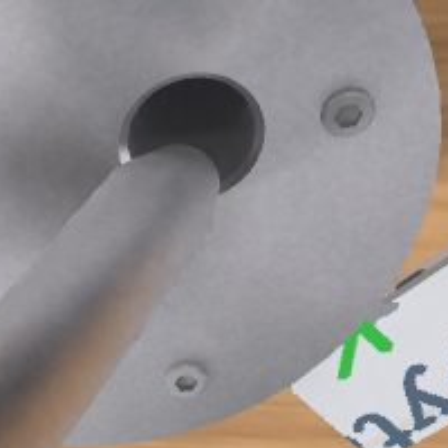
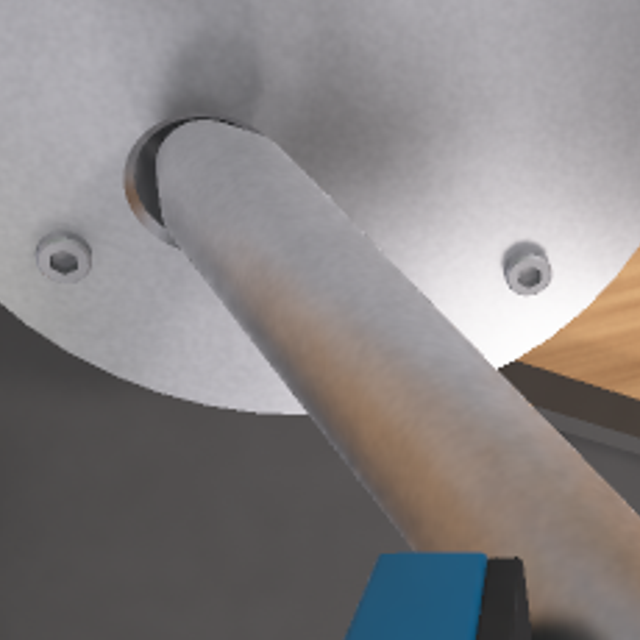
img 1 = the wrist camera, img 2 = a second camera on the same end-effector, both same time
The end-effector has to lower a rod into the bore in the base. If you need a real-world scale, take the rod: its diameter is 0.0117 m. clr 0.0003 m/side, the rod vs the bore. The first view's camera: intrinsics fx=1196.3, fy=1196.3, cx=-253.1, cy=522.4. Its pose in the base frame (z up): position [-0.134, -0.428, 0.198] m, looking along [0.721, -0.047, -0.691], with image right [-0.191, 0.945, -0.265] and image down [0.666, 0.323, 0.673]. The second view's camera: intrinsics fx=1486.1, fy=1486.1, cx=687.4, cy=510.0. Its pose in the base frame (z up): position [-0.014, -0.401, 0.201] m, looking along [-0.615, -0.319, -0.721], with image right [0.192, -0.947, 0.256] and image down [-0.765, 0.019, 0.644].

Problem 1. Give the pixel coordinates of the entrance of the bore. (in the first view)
(190, 140)
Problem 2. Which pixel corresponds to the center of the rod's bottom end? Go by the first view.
(178, 182)
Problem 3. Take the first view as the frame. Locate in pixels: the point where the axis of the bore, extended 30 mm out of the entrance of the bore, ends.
(187, 301)
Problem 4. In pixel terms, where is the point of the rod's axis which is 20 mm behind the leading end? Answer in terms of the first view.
(103, 276)
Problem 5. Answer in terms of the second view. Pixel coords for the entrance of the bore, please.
(207, 185)
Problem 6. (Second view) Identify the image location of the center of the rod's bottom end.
(203, 165)
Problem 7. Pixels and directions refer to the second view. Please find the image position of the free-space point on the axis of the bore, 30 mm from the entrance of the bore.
(217, 383)
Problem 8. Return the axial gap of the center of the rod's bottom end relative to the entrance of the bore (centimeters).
0.3
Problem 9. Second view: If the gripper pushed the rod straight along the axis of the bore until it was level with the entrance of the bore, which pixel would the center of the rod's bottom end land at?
(202, 151)
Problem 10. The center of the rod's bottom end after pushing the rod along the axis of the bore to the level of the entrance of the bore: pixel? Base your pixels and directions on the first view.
(179, 170)
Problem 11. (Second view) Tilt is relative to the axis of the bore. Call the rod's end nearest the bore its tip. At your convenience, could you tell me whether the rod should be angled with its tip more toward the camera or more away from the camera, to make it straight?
Toward
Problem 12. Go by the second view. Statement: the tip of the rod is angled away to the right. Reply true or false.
false
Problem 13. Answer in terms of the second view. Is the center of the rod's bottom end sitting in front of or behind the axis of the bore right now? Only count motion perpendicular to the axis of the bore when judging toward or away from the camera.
in front
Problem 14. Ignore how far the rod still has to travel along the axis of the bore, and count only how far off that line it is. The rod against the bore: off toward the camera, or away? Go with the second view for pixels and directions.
toward the camera
